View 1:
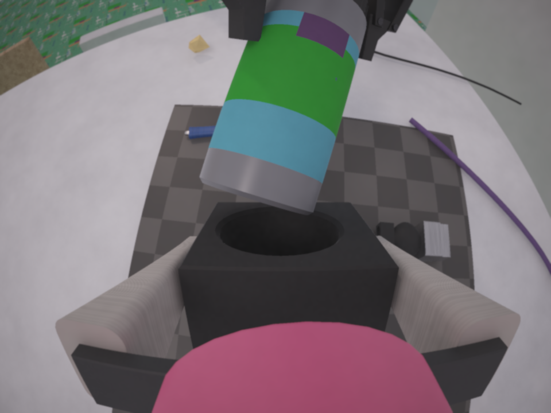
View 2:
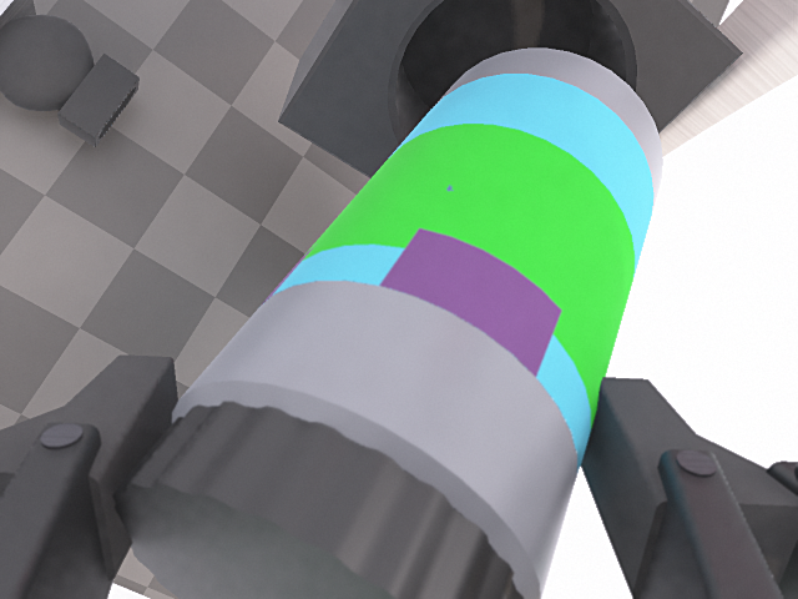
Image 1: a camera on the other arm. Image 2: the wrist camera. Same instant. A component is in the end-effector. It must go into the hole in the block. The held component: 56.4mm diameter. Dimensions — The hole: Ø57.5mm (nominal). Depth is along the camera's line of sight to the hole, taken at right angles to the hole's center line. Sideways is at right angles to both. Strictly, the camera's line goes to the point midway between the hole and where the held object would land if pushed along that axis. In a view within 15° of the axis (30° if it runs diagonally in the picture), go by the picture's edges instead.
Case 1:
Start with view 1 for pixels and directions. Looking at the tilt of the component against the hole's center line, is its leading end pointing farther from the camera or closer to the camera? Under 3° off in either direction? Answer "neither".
Closer
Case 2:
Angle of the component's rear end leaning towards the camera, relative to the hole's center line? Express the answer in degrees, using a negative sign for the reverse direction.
-15
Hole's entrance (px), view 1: [279, 226]
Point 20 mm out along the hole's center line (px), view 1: [279, 185]
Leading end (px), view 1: [255, 198]
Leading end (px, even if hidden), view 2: [541, 160]
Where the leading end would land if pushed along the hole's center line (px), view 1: [255, 223]
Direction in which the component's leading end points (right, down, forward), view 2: [0.41, -0.63, 0.66]
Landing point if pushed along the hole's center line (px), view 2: [534, 136]
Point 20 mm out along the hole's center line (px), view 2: [520, 136]
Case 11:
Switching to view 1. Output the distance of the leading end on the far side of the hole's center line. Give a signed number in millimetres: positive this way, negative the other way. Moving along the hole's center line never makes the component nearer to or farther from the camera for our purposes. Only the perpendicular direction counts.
4.3
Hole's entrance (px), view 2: [510, 99]
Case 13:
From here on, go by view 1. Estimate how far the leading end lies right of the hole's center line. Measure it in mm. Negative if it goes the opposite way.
-11.6
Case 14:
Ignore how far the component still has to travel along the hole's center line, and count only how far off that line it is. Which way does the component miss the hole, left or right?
left
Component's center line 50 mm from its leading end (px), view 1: [286, 101]
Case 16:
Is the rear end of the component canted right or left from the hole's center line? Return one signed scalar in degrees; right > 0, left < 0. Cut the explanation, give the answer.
18
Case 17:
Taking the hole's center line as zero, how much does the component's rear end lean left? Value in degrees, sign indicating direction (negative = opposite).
-18
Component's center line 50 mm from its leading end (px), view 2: [472, 285]
